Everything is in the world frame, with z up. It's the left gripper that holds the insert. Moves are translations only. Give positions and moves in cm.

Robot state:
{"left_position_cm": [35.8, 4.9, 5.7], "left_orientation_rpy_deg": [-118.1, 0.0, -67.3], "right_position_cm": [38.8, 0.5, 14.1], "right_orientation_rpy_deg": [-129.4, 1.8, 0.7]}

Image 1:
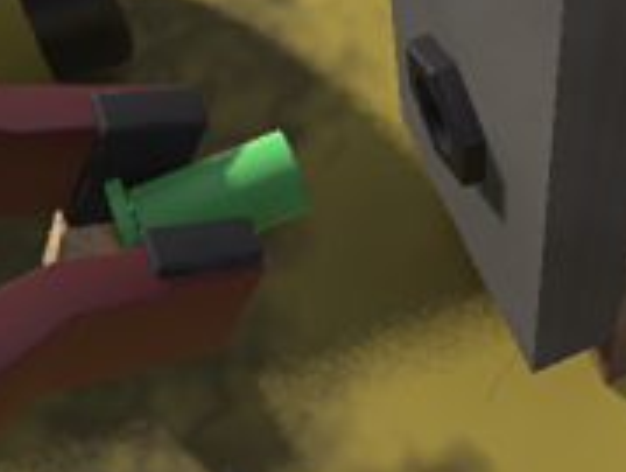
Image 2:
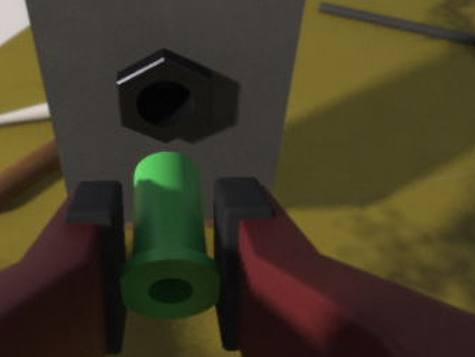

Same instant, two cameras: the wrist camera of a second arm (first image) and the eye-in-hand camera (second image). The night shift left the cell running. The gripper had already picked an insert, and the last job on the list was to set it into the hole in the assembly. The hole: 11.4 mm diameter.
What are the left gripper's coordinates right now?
[35.8, 4.9, 5.7]
